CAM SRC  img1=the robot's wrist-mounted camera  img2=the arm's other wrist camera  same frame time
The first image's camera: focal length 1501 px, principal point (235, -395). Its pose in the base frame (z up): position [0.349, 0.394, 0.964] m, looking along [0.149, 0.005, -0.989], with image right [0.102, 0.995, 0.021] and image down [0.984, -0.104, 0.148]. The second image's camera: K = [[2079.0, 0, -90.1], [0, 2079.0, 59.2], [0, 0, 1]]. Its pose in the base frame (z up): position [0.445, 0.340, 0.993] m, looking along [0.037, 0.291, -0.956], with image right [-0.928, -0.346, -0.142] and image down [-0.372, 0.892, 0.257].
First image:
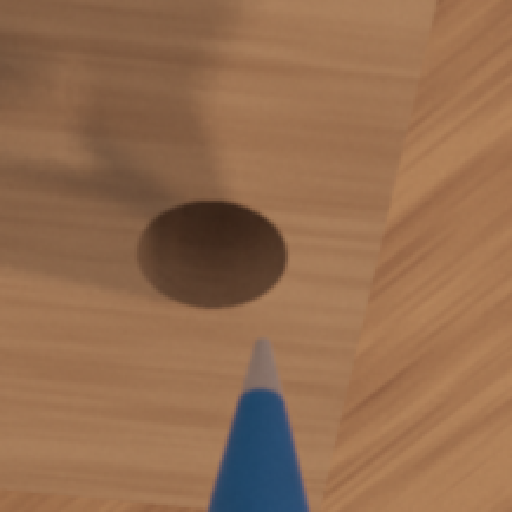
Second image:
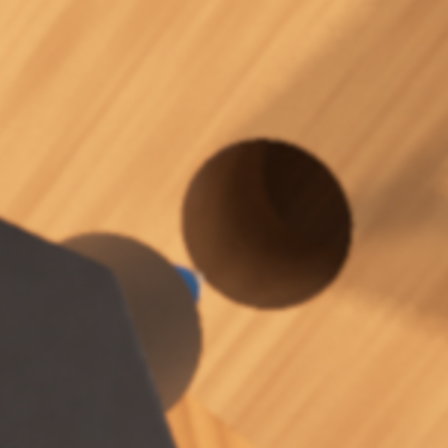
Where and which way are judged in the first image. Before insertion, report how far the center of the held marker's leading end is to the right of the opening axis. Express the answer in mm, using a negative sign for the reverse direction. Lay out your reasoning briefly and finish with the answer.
Leading end at (262, 343), opening at (212, 255)
Gap along the axis ≈ 7.3 mm
Pushed straight in, it lands at (262, 269)
Its miss has a component of 50.9 px to the right
Scale that way ≈ 11.66 px/mm
Offset = 50.9 / 11.66 = 4.4 mm
Answer: 4.4
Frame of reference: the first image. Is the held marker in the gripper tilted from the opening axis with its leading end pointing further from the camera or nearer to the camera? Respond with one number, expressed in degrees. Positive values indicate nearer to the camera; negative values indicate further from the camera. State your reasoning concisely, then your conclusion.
Leading end at (262, 343)
10 mm back along its center line: (260, 460)
If it were straight, that would be at (262, 458)
The difference has a component of 1.9 px further from the camera
At about 8.74 px/mm, that's 1.9 / 8.74 = 0.2 mm
Its back end leans asin(0.2 / 10) = 1° that way, so its leading end points nearer to the camera
Answer: 1
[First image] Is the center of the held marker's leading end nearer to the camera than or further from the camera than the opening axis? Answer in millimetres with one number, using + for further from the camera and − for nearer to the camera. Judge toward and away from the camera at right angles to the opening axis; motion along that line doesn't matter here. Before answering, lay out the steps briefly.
The first image: leading end at (262, 343), opening at (212, 255)
The second image: leading end at (194, 279), opening at (265, 224)
Let g be the gap along the axis, d the offset away from the first image's camera, and s the offset to the right in the first image
s ≈ 4.4 mm
In the first image it looks 6.4 mm out along the axis: 0.75 g + 0.66 d - 0.01 s = 6.4
In the second image it looks 0.3 mm across the axis (down is positive): -0.92 d + 0.38 s = 0.3
Solving: g = 7.3 mm, d = 1.5 mm
Answer: 1.5
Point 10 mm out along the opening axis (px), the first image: (208, 358)
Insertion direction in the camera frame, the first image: [0.02, -0.43, 0.90]
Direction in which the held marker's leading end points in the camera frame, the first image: [0.04, -0.45, 0.89]
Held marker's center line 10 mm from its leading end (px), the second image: (156, 301)
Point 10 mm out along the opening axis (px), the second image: (233, 246)
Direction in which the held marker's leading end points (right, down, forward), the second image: [0.38, -0.05, 0.92]
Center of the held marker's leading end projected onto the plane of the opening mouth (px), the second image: (218, 261)
